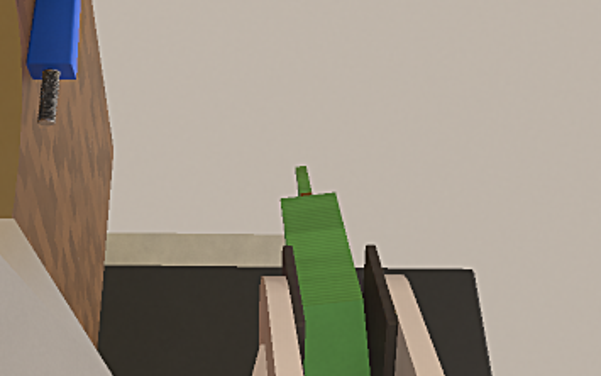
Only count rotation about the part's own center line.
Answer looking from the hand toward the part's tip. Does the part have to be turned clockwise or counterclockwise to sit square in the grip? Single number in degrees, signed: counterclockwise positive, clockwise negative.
-7
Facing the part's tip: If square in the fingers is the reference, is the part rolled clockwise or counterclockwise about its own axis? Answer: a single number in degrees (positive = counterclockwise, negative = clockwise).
-7
